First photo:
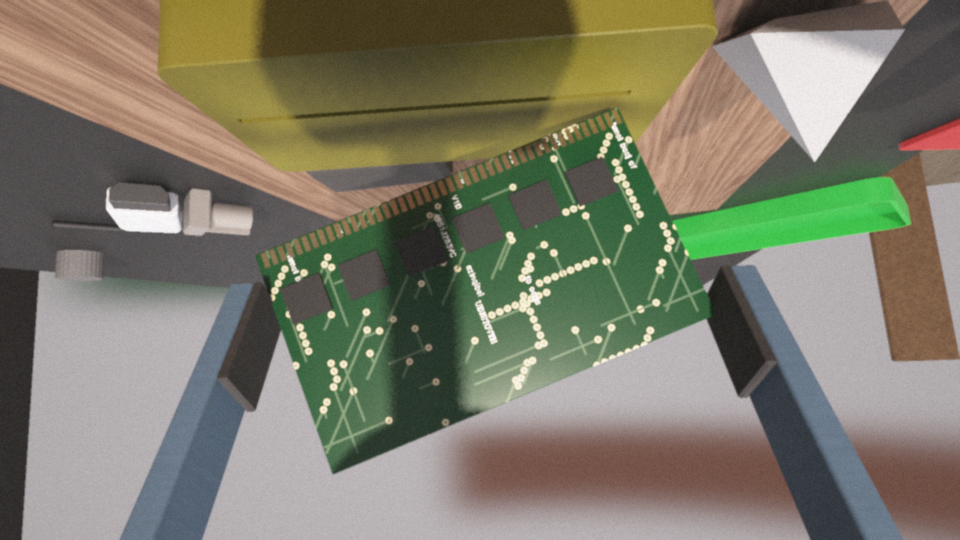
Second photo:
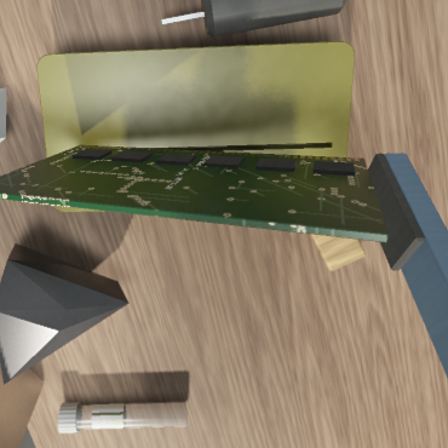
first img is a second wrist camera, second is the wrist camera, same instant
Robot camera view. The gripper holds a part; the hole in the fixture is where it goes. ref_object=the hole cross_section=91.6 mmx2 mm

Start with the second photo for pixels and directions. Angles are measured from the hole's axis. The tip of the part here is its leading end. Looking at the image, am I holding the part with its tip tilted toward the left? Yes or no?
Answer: No

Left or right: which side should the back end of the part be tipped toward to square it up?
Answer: Right

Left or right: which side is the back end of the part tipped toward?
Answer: Left

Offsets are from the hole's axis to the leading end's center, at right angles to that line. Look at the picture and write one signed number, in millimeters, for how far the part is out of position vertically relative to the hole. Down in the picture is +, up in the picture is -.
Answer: -2.8 mm

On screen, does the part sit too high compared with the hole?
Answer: Yes
